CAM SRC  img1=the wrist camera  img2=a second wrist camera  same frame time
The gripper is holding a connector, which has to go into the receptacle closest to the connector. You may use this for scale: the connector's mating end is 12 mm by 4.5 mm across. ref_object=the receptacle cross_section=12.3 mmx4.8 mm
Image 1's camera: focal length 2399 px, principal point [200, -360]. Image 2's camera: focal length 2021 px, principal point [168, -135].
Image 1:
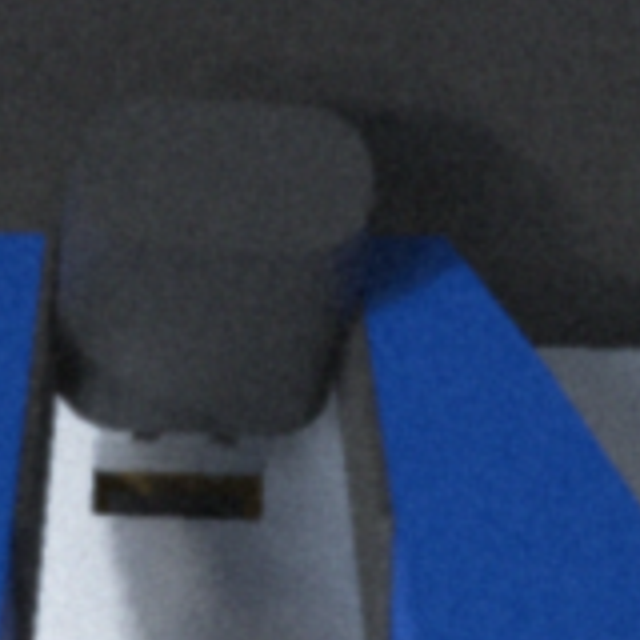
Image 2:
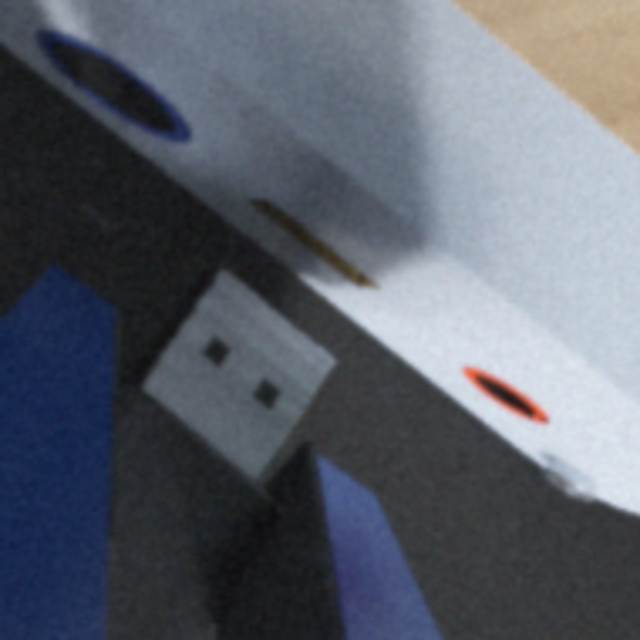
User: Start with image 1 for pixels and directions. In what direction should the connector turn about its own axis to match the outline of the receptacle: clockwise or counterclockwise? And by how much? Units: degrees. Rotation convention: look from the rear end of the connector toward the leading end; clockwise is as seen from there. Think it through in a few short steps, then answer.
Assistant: Across its leading end, its midline runs from [92, 438] to [265, 445]
Matched to the receptacle, that would run from [92, 437] to [265, 446]
So it's rolled about 1° counterclockwise
Answer: Clockwise, 1°
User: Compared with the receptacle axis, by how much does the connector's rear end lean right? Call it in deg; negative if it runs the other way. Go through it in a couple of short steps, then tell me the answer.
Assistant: Leading end at [179, 442]
30 mm back along its center line: [216, 226]
If it were straight, that would be at [194, 205]
The difference has a component of 23.3 px right
At about 16.55 px/mm, that's 23.3 / 16.55 = 1.4 mm
Its rear end leans asin(1.4 / 30) = 3° that way, so its leading end points left
Answer: 3
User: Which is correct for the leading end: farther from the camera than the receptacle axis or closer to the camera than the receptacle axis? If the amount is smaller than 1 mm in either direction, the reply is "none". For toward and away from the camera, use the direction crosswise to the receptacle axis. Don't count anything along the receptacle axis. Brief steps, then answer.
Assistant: Image 1: leading end at [179, 442], receptacle at [177, 486]
Image 2: leading end at [270, 313], receptacle at [313, 244]
Let g be the gap along the axis, d the offset away from image 1's camera, and s the offset to the right in image 1
s ≈ -0.1 mm
In image 1 it looks 2.9 mm out along the axis: 0.44 g + 0.9 d = 2.9
In image 2 it looks 6.5 mm out along the axis: 0.97 g + 0.22 d - 0.09 s = 6.5
Solving: g = 6.7 mm, d = -0.1 mm
Answer: none
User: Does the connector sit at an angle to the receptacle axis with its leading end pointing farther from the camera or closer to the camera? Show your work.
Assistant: Leading end at [179, 442]
30 mm back along its center line: [216, 226]
If it were straight, that would be at [194, 205]
The difference has a component of 18.6 px closer to the camera
At about 14.43 px/mm, that's 18.6 / 14.43 = 1.3 mm
Its rear end leans asin(1.3 / 30) = 2° that way, so its leading end points farther from the camera
Answer: Farther
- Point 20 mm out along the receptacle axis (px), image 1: [186, 344]
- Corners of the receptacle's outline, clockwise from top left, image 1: [92, 452], [263, 457], [263, 521], [89, 515]
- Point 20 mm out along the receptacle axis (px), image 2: [178, 456]
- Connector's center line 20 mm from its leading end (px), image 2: [126, 527]
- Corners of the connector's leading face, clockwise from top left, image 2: [204, 267], [225, 265], [337, 360], [314, 360]
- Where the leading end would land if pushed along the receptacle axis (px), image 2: [314, 244]
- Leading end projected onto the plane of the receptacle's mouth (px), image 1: [176, 487]
